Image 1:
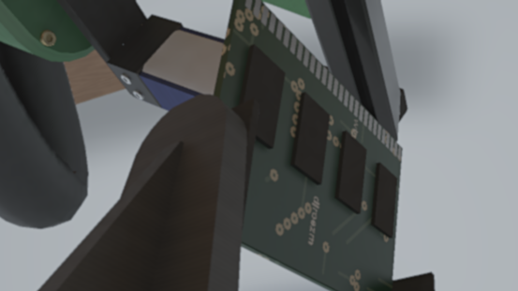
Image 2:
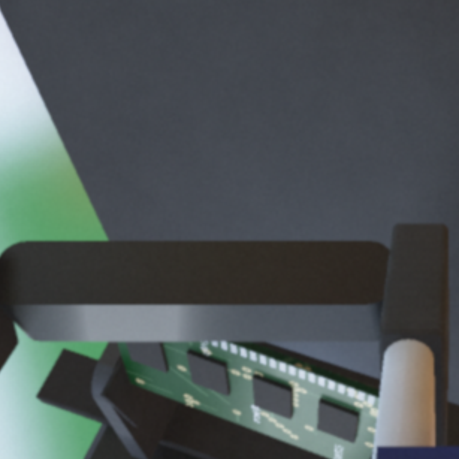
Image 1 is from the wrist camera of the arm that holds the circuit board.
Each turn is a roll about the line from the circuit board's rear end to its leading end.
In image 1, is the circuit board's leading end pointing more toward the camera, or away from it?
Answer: Away

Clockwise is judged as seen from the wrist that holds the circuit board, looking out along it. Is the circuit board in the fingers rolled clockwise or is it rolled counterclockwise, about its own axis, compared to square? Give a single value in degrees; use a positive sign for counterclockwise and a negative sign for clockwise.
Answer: 0

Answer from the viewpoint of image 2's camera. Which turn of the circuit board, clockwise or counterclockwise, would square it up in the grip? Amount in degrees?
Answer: 0°
